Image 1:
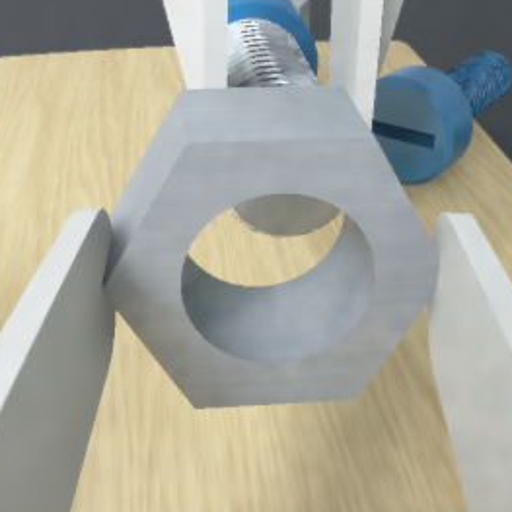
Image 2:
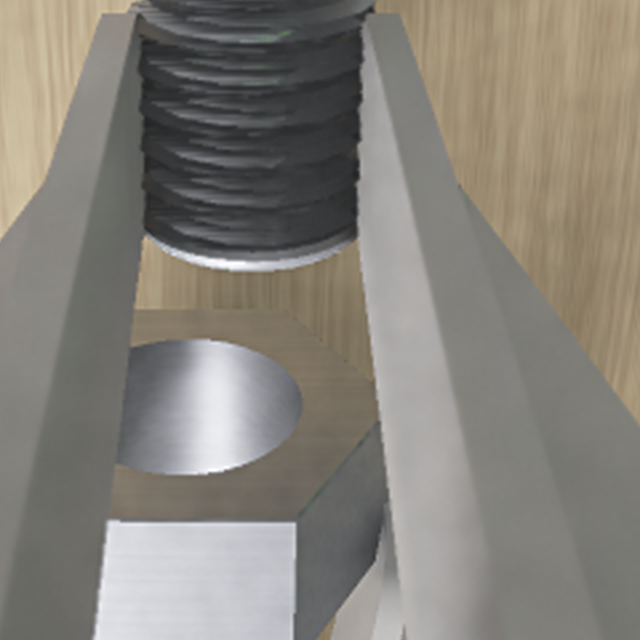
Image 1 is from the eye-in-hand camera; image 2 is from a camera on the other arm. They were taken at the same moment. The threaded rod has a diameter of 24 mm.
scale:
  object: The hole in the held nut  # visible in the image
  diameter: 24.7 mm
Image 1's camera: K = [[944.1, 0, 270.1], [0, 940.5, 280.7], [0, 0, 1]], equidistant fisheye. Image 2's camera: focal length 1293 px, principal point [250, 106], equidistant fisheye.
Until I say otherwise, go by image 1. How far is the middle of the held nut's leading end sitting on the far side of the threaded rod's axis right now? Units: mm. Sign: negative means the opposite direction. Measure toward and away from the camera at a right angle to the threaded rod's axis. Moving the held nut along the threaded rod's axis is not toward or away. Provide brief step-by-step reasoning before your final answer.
Image 1: leading end at [260, 212], threaded rod at [290, 177]
Image 2: leading end at [184, 402], threaded rod at [252, 217]
Let g be the gap along the axis, d the offset away from image 1's camera, and s the offset to the right in image 1
s ≈ -5.9 mm
In image 1 it looks 3.4 mm out along the axis: 0.42 g + 0.91 d + 0.04 s = 3.4
In image 2 it looks 19.3 mm out along the axis: 0.89 g - 0.43 d + 0.12 s = 19.3
Solving: g = 20.0 mm, d = -5.2 mm
Answer: -5.2
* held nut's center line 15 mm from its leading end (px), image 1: [273, 262]
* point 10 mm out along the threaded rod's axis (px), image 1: [298, 203]
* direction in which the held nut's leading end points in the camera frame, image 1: [-0.12, -0.50, 0.86]
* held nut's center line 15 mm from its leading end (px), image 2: [188, 511]
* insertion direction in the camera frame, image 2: [0.00, -0.93, -0.37]
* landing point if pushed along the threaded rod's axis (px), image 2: [179, 233]
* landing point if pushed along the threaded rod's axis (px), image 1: [247, 160]
